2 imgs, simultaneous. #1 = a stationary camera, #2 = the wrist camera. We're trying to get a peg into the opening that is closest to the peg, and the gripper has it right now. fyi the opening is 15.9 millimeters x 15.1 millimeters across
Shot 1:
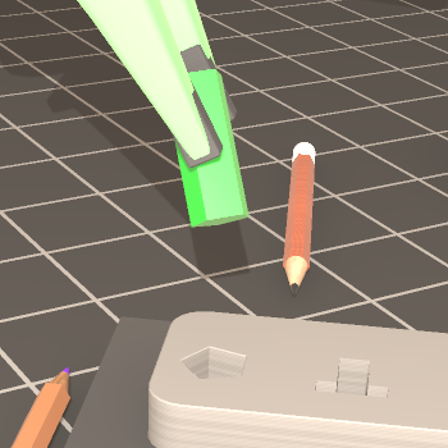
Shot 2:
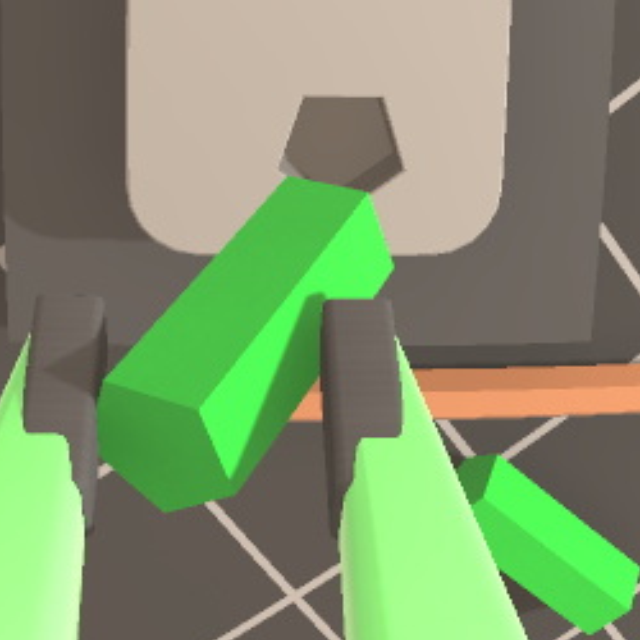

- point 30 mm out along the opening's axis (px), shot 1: (219, 248)
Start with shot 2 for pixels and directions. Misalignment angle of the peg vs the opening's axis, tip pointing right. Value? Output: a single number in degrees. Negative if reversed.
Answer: 28
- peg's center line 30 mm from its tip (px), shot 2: (181, 419)
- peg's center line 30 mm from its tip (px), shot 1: (197, 94)
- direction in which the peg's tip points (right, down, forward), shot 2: [0.44, -0.38, 0.81]
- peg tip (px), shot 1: (221, 220)
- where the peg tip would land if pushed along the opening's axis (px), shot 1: (216, 354)
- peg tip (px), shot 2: (328, 234)
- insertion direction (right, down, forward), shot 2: [-0.03, -0.13, 0.99]
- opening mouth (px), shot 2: (341, 150)
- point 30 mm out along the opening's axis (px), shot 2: (367, 217)
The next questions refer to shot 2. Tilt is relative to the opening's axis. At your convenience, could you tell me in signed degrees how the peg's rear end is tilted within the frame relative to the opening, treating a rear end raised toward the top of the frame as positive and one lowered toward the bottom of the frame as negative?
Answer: -16°
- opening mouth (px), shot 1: (215, 363)
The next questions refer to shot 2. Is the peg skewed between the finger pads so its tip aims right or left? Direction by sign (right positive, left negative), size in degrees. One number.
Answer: 27
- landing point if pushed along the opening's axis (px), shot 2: (305, 152)
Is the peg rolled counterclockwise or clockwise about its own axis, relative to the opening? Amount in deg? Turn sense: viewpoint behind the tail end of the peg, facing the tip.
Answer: 0°
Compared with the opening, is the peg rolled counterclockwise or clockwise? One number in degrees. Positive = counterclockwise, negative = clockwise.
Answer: 0
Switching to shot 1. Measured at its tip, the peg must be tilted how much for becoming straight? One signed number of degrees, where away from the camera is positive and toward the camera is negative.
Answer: +30°
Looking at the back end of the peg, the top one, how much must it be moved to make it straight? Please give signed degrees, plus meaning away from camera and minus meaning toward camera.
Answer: -30°
